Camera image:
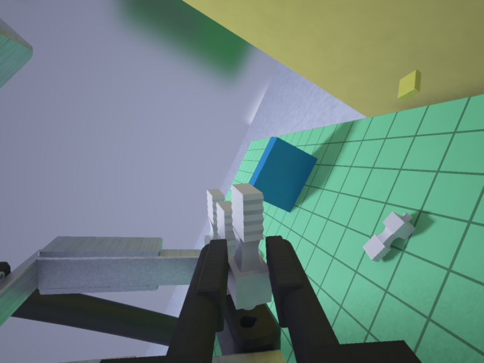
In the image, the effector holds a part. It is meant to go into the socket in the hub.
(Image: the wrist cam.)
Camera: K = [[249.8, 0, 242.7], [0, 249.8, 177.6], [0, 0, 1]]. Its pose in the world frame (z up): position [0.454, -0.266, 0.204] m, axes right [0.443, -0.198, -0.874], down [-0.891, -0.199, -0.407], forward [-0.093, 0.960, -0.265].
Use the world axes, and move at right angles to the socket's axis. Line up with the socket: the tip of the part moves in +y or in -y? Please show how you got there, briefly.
Move right ≈ -0.6 mm, along [0.46, -0.20, -0.86]
Move away from the camera ≈ 2.7 mm, along [0.09, 0.98, -0.18]
y: -0.6 × -0.2 + 2.7 × 0.98 = 2.8 mm
Final answer: +y

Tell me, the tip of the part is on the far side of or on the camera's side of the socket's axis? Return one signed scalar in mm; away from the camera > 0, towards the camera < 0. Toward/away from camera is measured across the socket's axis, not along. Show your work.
Tip at (248, 304), socket at (247, 321)
Gap along the axis ≈ 10.7 mm
Pushed straight in, it lands at (248, 326)
Its miss has a component of 4.8 px towards the camera
Scale that way ≈ 1.77 px/mm
Offset = 4.8 / 1.77 = 2.7 mm
Final answer: -2.7

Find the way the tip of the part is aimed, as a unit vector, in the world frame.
[-0.88, 0.00, -0.47]
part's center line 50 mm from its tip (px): (246, 190)
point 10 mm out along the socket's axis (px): (246, 301)
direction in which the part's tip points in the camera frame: [0.02, 0.98, 0.21]
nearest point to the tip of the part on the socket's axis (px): (246, 300)
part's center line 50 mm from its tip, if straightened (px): (246, 190)
